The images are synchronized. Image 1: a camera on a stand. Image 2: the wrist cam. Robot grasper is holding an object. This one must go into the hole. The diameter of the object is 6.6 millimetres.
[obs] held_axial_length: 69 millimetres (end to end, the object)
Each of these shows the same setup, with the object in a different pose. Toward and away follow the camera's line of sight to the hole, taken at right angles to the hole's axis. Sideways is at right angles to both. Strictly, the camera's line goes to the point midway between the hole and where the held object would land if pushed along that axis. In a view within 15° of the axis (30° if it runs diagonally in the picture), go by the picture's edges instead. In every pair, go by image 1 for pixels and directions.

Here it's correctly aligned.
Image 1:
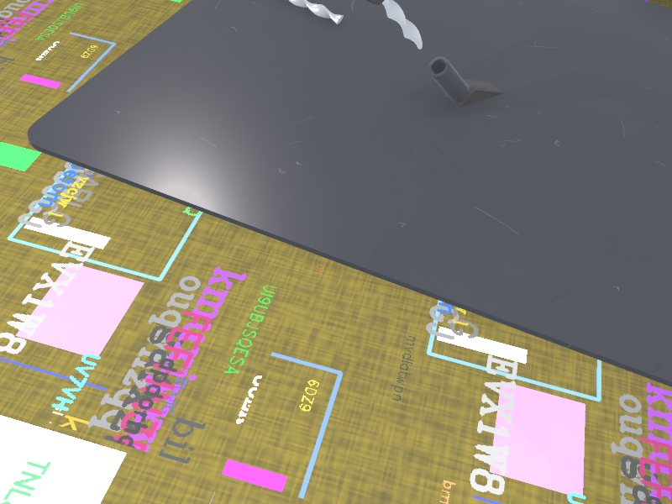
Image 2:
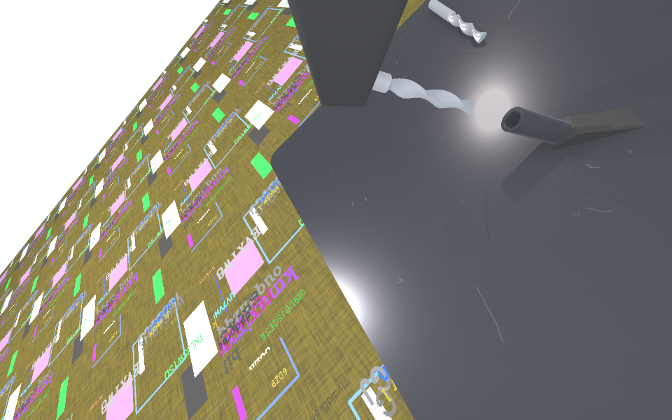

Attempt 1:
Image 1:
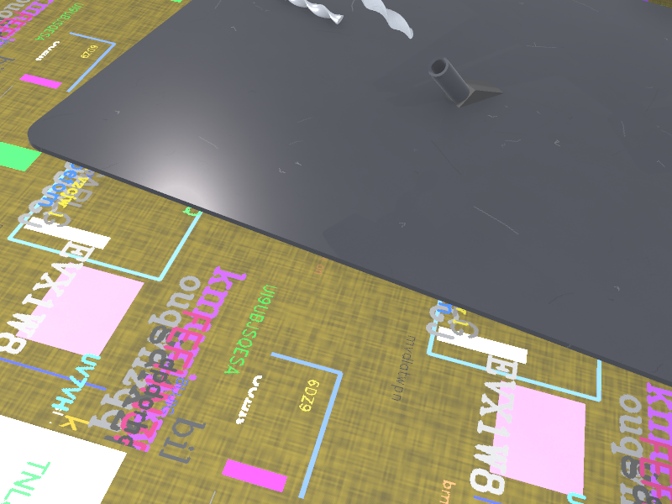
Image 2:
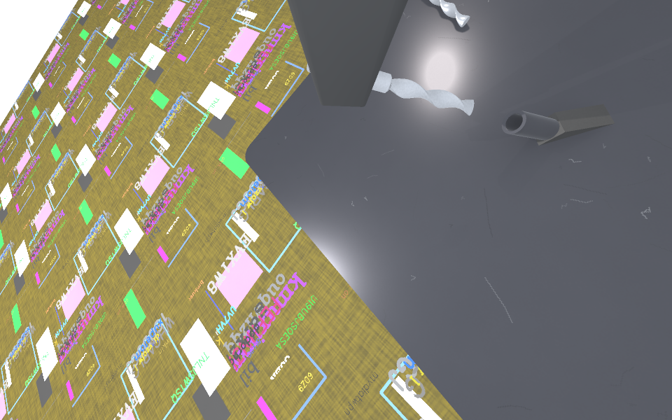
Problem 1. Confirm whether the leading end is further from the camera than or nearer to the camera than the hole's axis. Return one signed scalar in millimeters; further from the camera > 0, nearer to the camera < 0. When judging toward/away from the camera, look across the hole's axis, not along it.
+2.7

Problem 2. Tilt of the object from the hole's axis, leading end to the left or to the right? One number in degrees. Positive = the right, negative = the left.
+9

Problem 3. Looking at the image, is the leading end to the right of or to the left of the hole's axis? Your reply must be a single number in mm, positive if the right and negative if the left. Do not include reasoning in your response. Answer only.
-0.4
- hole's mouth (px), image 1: (438, 66)
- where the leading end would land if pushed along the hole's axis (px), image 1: (434, 63)

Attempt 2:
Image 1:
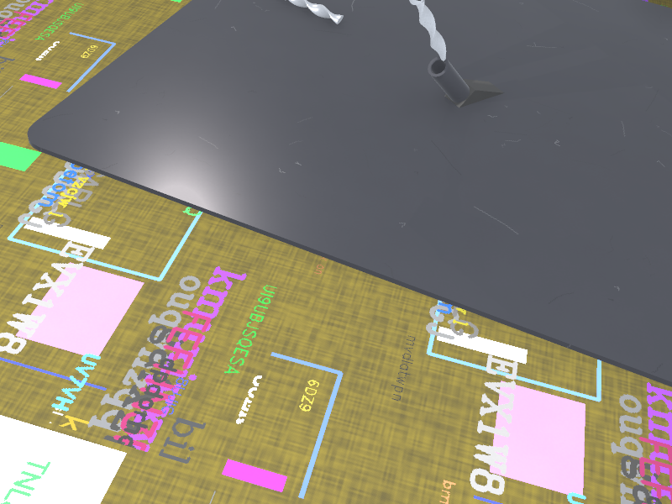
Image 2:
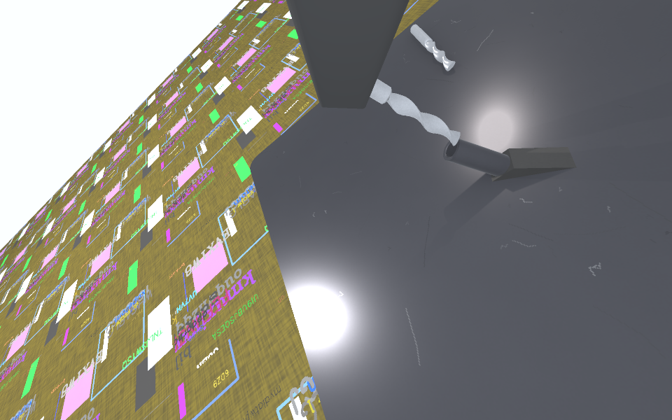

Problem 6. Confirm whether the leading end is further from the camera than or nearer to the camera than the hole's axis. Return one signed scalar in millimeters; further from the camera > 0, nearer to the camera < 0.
+2.2

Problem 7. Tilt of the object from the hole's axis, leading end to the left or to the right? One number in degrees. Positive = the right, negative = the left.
-9

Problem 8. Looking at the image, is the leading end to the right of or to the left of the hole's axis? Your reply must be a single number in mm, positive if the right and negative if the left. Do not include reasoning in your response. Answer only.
+4.8
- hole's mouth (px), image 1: (438, 66)
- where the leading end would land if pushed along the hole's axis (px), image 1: (443, 56)

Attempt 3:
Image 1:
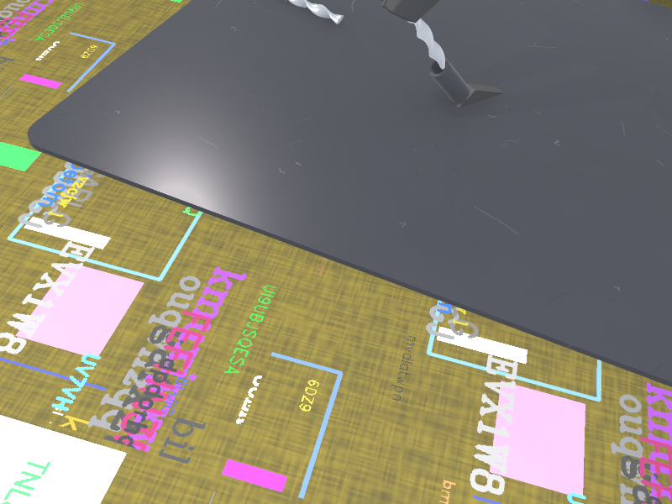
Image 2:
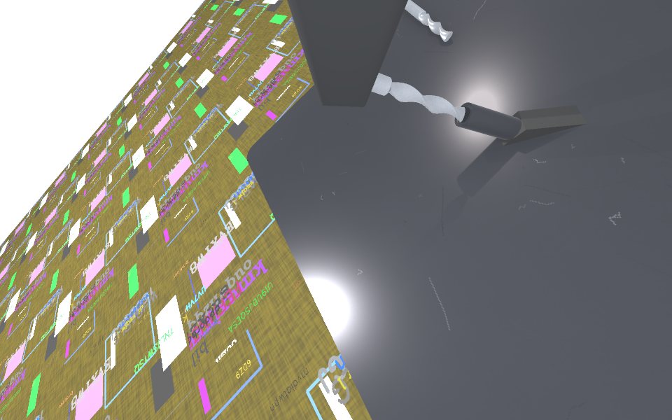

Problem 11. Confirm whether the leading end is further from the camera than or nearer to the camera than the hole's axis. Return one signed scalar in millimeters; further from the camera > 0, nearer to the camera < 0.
-2.4

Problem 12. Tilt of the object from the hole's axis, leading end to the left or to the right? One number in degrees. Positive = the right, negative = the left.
-4

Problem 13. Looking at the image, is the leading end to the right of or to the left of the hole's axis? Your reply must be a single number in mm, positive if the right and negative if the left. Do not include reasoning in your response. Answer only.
+2.3
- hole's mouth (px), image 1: (438, 66)
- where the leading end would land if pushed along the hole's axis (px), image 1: (444, 66)

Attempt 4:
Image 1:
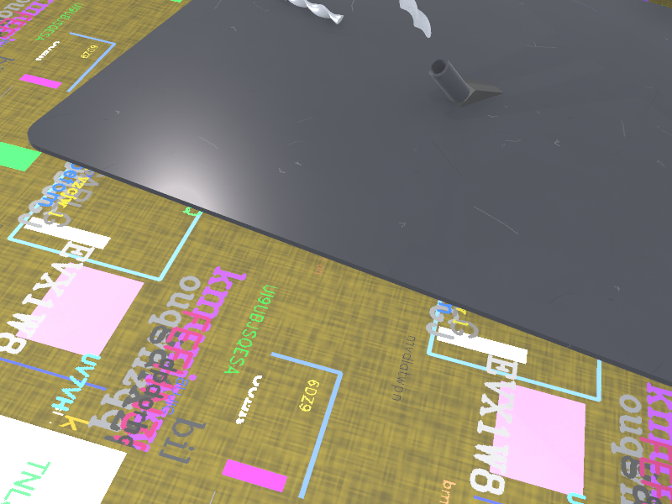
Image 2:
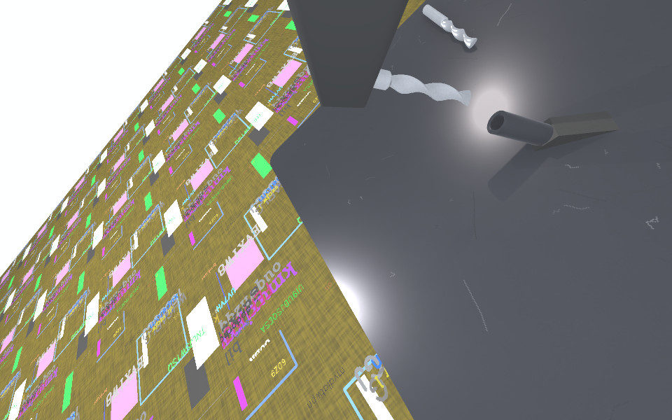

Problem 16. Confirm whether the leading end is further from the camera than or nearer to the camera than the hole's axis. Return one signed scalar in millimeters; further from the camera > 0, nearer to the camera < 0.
+2.4

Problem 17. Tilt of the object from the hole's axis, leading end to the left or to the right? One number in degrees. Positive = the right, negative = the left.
-1

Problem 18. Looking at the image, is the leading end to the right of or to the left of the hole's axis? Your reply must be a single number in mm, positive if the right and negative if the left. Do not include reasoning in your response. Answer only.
+6.0
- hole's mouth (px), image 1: (438, 66)
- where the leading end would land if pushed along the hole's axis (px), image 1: (445, 54)
